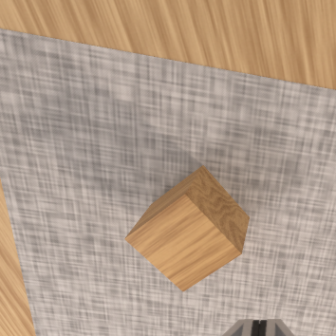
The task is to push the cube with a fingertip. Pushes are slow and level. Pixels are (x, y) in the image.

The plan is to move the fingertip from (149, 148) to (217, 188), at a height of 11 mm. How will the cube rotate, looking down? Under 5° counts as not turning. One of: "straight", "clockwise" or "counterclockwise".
clockwise
